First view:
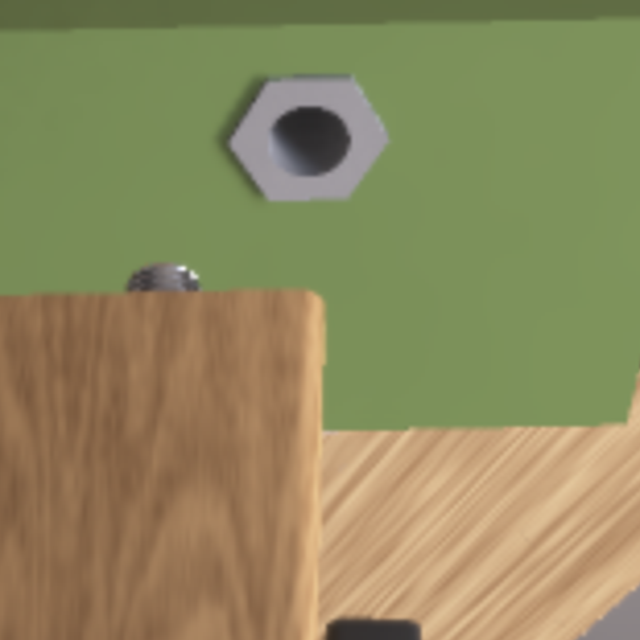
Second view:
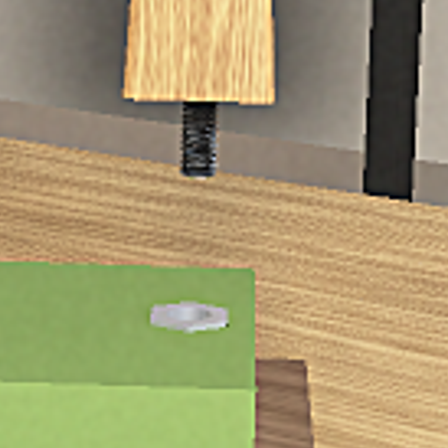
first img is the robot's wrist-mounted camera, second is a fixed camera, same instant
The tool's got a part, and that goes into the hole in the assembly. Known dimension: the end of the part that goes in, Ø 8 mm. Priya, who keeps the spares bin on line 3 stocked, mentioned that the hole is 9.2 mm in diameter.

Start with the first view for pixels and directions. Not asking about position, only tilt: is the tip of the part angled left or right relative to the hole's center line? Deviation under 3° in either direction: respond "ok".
ok
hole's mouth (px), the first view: [308, 142]
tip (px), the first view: [163, 291]
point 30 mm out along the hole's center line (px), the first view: [320, 322]
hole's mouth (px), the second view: [189, 314]
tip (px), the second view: [197, 174]
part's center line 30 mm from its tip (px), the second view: [201, 31]
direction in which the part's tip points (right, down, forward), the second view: [-0.03, 0.98, 0.21]
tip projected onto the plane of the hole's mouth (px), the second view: [194, 293]
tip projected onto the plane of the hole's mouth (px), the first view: [167, 139]
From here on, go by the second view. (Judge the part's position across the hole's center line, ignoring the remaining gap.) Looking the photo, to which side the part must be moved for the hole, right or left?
Left
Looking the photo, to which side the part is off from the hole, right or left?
Right
